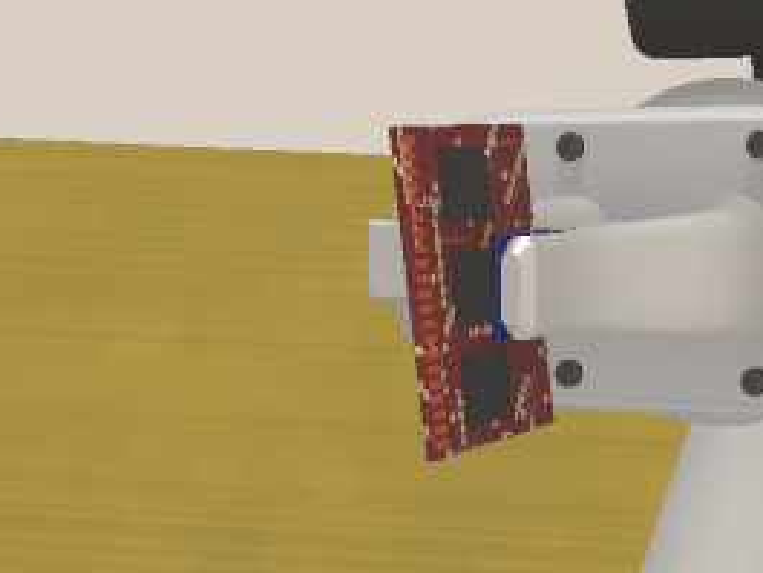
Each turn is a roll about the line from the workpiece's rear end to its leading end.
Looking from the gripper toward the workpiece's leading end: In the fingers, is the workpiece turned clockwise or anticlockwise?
clockwise
